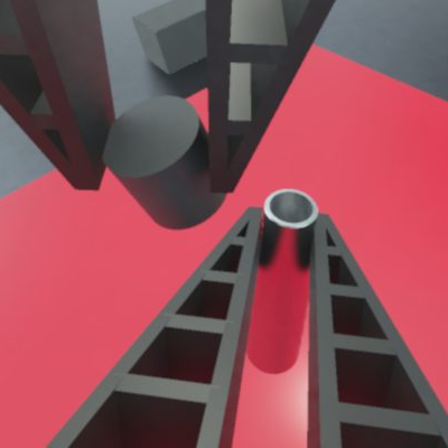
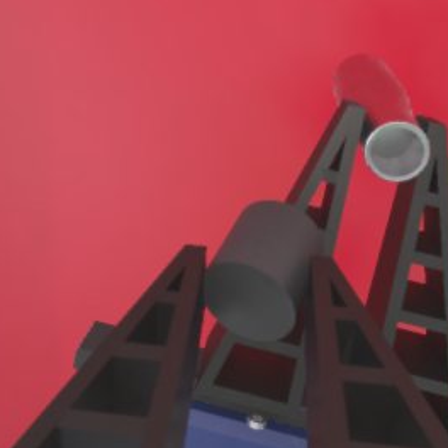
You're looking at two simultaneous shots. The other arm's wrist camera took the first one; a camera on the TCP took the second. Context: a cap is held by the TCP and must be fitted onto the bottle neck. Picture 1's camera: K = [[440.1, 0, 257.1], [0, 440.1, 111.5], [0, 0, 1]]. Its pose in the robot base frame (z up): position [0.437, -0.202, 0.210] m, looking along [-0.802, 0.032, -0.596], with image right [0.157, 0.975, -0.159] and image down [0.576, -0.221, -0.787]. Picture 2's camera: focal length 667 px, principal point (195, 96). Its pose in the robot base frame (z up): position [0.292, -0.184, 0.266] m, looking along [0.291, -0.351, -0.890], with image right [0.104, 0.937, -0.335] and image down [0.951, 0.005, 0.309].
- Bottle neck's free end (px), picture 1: (291, 206)
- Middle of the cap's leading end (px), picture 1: (187, 190)
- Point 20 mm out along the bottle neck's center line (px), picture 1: (298, 149)
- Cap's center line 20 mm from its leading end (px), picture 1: (151, 135)
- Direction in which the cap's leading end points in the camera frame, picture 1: [0.24, 0.65, 0.72]
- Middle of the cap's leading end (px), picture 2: (279, 236)
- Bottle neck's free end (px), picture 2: (397, 152)
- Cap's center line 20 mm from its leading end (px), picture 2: (247, 300)
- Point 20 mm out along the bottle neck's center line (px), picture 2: (414, 185)
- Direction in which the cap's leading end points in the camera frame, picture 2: [0.42, -0.46, 0.79]
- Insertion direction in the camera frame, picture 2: [0.12, -0.26, 0.96]
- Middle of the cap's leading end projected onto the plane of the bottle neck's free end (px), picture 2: (279, 201)
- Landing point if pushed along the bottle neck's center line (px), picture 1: (190, 247)

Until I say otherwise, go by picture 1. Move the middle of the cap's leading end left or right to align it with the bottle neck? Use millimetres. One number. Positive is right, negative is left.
25.9

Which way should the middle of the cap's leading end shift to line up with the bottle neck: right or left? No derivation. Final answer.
Right

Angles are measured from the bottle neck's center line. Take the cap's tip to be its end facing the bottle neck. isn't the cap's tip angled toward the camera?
no

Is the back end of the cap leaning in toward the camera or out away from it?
toward

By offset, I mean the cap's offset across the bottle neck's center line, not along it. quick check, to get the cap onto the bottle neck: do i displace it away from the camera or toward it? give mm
away from the camera, 15.8 mm

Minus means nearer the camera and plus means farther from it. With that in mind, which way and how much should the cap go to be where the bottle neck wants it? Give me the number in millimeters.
+15.8 mm

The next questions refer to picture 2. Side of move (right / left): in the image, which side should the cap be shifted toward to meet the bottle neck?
Right

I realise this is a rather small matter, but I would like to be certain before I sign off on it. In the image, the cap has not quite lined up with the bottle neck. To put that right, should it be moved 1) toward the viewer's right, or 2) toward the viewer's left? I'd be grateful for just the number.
1

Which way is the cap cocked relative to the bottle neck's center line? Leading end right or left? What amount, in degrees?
Right, 21 deg

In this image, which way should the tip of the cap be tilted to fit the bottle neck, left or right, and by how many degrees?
Left, 21 degrees
